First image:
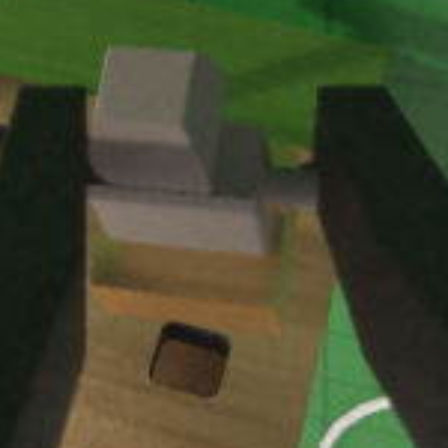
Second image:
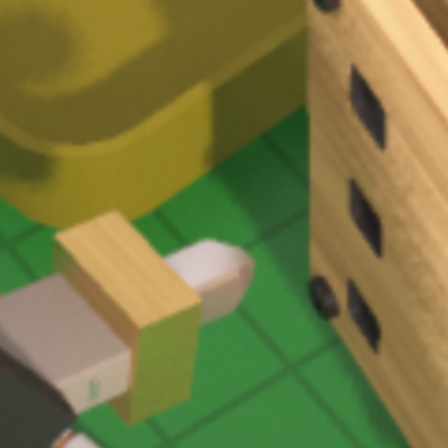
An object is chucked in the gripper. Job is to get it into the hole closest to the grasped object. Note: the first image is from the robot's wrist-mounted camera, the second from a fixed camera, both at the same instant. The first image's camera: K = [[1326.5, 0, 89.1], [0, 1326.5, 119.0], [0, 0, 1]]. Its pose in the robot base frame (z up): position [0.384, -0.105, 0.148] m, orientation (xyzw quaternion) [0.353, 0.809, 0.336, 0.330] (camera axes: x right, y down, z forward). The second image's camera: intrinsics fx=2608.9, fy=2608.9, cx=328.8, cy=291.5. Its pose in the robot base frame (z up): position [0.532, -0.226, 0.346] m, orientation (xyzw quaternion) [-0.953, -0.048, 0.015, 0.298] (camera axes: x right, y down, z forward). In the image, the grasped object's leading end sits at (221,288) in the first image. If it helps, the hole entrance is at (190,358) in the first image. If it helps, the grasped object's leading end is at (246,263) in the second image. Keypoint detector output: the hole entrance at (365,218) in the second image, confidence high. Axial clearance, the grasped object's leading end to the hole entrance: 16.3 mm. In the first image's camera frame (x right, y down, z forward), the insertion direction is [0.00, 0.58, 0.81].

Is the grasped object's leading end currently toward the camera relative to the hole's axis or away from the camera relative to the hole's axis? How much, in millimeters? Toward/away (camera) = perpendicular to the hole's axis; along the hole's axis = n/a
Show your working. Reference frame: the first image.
The first image: leading end at (221,288), hole at (190,358)
The second image: leading end at (246,263), hole at (365,218)
Let g be the gap along the axis, d the offset away from the first image's camera, and s the offset to the right in the first image
s ≈ 2.4 mm
In the first image it looks 8.6 mm out along the axis: 0.43 g + 0.9 d - 0.01 s = 8.6
In the second image it looks 16.4 mm out along the axis: 0.96 g + 0.23 d + 0.18 s = 16.4
Solving: g = 16.2 mm, d = 1.8 mm
Answer: Away, 1.8 mm
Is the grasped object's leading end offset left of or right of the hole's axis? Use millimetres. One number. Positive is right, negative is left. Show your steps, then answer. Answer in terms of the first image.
Leading end at (221,288), hole at (190,358)
Gap along the axis ≈ 16.3 mm
Pushed straight in, it lands at (210,349)
Its miss has a component of 18.9 px right
Scale that way ≈ 7.93 px/mm
Offset = 18.9 / 7.93 = 2.4 mm
Answer: 2.4
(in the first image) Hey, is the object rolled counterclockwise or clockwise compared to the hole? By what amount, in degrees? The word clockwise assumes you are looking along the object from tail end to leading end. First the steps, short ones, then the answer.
Across its leading end, its midline runs from (207,286) to (234,289)
Matched to the hole, that would run from (207,285) to (234,291)
So it's rolled about 5° counterclockwise
Answer: Counterclockwise, 5°
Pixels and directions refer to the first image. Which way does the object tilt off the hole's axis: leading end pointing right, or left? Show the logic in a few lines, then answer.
Leading end at (221,288)
50 mm back along its center line: (150,100)
If it were straight, that would be at (267,10)
The difference has a component of 100.1 px left
At about 11.77 px/mm, that's 100.1 / 11.77 = 8.5 mm
Its tail end leans asin(8.5 / 50) = 10° that way, so its leading end points right
Answer: Right
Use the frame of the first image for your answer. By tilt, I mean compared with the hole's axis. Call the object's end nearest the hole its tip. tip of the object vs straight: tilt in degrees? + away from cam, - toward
+12°
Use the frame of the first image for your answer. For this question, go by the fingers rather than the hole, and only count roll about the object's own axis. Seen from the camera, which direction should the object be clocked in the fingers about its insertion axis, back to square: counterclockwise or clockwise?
counterclockwise
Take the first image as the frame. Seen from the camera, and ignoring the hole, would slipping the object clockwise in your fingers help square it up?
No
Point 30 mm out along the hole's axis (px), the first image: (207,237)
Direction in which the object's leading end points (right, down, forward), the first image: [0.20, 0.43, 0.88]
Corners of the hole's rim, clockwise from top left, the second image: (349,174), (382,222), (381,261), (349,214)
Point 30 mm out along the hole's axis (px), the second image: (156,308)
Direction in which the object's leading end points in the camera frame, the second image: [0.78, -0.35, 0.51]
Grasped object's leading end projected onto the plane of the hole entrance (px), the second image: (357,215)
